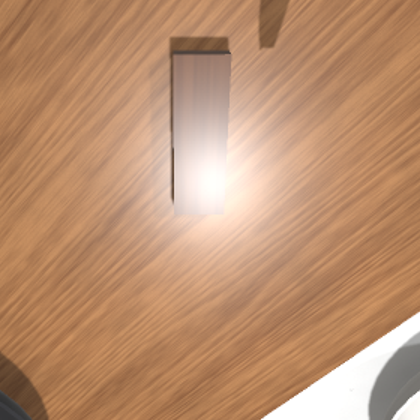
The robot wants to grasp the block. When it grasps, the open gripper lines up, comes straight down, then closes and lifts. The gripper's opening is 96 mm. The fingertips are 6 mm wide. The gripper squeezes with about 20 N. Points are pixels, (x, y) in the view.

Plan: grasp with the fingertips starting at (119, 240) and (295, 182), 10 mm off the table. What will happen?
It slips out as the fingers close.
